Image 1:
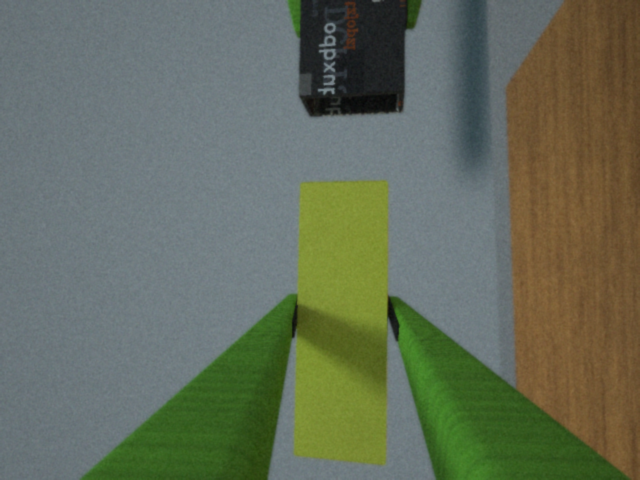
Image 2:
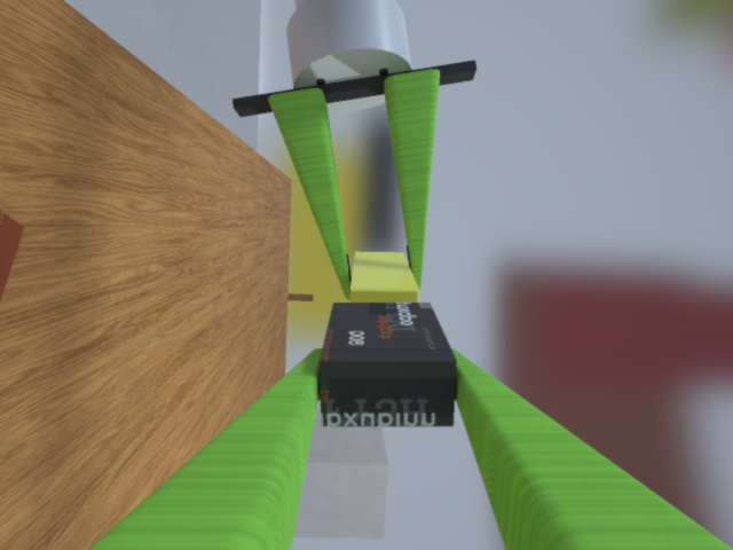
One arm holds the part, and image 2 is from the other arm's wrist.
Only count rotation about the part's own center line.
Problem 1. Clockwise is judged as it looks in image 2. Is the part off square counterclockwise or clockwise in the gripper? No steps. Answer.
Clockwise

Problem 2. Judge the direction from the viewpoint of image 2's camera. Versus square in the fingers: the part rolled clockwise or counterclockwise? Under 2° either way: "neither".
Clockwise
